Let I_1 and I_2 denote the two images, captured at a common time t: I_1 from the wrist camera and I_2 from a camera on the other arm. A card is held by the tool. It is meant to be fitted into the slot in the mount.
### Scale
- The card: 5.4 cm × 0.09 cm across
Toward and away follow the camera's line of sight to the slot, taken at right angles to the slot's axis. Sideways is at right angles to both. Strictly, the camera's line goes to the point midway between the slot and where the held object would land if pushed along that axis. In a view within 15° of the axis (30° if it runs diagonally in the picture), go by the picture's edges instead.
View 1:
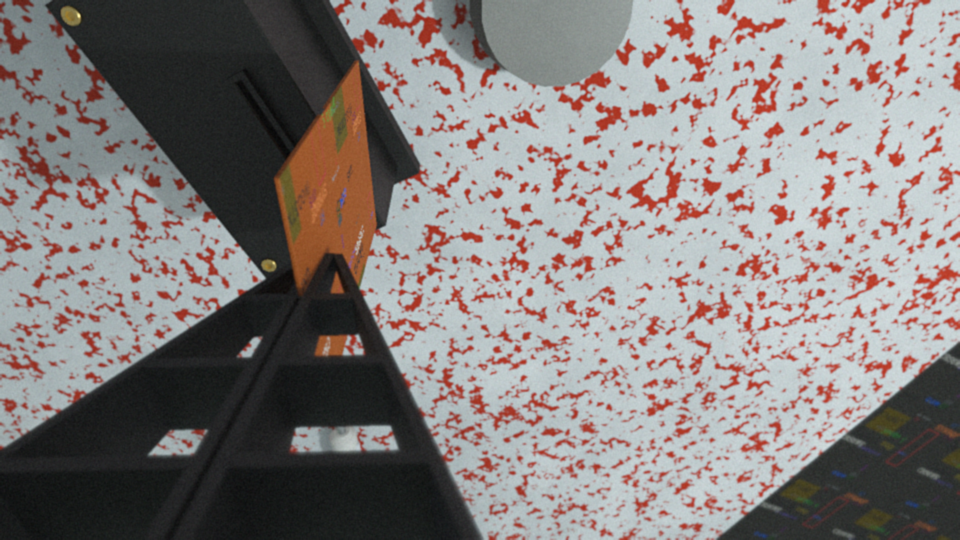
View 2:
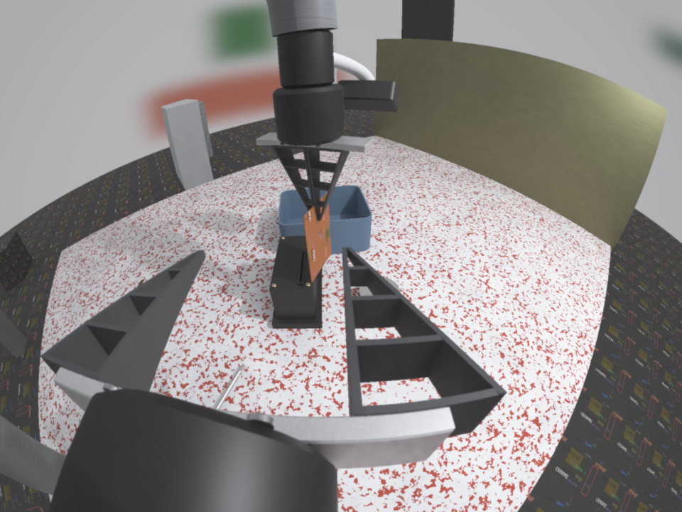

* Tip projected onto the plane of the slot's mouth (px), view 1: (367, 146)

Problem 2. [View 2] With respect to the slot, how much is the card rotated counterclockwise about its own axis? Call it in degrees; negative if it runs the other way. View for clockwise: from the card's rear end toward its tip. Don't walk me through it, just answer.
-25

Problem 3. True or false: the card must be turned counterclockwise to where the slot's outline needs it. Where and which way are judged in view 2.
True

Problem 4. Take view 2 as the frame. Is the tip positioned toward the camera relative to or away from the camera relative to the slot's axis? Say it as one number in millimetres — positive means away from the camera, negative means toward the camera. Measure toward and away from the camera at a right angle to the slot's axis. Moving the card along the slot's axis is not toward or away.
-8.7
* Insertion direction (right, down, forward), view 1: [-0.04, -0.53, 0.85]
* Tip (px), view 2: (321, 267)
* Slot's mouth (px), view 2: (302, 265)
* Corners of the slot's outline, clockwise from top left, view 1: (236, 85), (241, 83), (340, 227), (335, 229)
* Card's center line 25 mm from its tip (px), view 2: (320, 251)

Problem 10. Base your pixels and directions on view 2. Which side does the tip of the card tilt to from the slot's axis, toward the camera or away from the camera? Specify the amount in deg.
0°
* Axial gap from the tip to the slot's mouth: 2.0 mm
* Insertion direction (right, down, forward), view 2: [0.00, 0.77, 0.64]
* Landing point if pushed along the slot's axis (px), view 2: (321, 268)
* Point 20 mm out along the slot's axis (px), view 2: (300, 252)
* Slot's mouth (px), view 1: (292, 161)
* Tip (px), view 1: (366, 149)
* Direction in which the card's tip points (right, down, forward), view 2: [0.02, 0.76, 0.64]

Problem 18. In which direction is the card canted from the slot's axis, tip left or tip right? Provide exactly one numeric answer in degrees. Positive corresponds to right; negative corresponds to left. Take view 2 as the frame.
1
